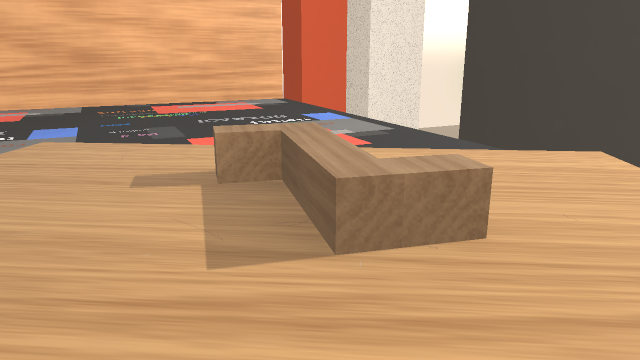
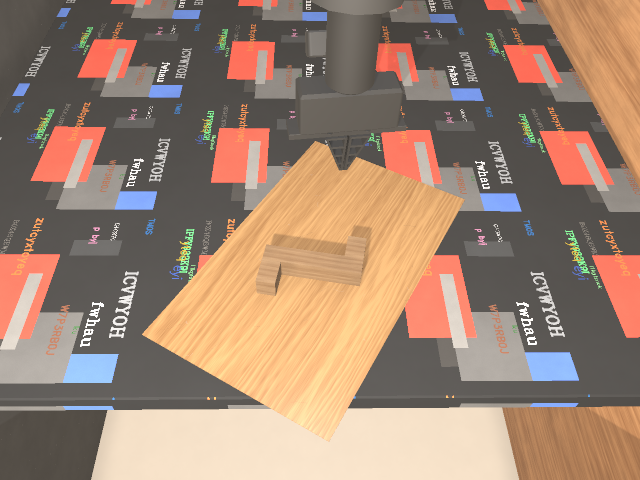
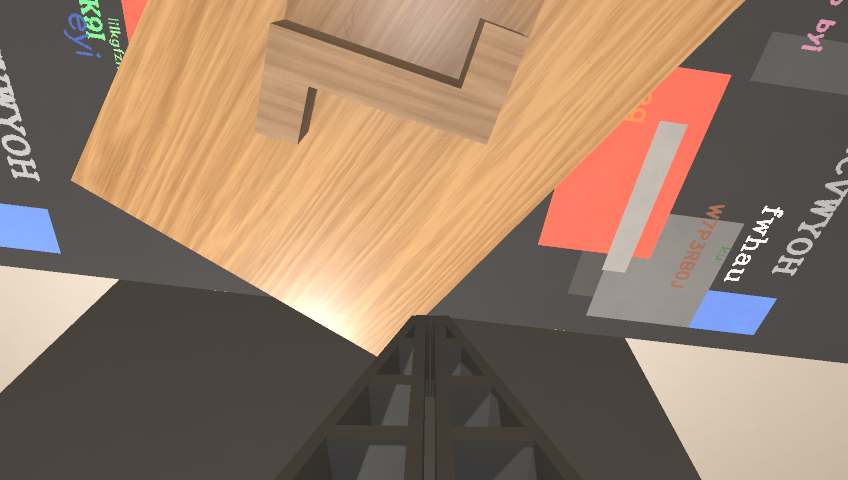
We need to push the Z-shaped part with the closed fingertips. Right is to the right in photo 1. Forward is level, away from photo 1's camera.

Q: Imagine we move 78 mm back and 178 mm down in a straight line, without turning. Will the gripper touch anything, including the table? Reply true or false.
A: true
